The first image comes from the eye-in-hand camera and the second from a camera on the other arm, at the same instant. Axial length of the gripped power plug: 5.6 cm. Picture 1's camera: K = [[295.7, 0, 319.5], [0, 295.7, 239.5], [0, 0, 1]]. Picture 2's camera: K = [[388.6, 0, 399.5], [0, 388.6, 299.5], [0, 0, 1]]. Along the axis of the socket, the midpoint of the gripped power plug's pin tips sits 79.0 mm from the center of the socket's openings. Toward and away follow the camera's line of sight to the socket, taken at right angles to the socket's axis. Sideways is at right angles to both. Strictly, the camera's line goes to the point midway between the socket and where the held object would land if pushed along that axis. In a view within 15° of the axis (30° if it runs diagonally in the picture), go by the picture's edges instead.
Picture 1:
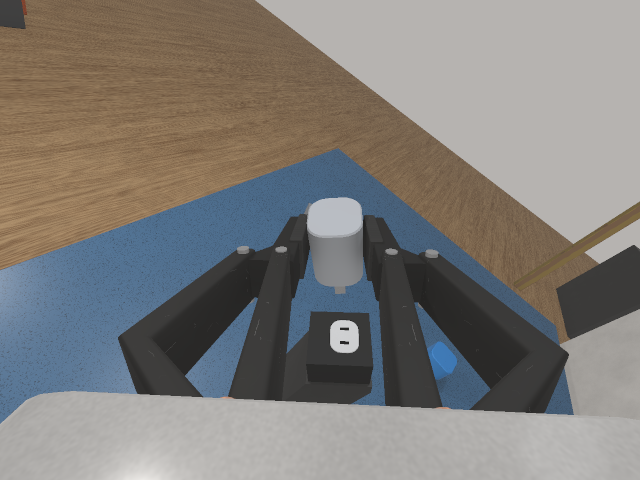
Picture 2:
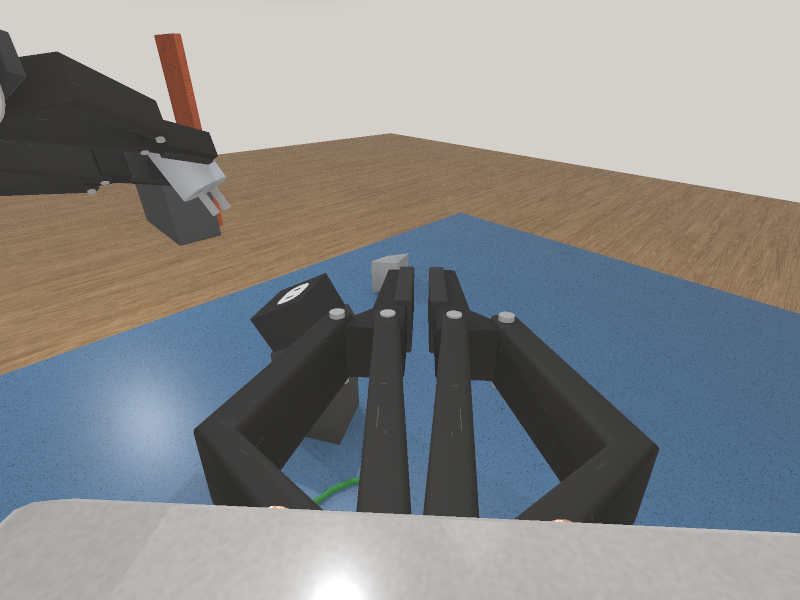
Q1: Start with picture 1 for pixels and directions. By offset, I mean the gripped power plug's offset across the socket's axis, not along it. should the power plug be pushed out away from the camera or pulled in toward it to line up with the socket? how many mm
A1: pushed out away from the camera, 11 mm
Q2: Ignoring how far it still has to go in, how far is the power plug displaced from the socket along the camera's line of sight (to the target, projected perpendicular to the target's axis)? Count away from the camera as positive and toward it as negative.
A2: -11 mm
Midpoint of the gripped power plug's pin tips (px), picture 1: [340, 284]
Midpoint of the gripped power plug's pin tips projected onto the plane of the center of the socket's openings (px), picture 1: [338, 347]
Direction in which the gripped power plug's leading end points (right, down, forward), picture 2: [0.51, 0.80, 0.33]
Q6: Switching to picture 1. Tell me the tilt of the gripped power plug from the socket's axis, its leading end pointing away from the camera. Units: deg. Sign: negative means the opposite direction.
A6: +1
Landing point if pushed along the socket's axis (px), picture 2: [282, 301]
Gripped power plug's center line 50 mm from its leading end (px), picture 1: [335, 223]
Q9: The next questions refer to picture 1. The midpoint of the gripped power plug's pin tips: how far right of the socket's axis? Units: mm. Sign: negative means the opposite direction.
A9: -5
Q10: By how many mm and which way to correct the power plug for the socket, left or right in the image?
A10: 5 mm right
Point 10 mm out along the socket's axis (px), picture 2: [286, 282]
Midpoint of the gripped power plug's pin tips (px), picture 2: [222, 211]
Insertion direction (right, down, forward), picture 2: [0.44, 0.82, 0.36]
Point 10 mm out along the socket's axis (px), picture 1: [344, 329]
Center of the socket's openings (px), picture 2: [293, 293]
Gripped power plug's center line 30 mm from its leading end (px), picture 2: [194, 174]
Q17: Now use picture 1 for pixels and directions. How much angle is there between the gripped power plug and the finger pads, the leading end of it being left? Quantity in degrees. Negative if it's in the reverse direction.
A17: -4
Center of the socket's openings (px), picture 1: [344, 335]
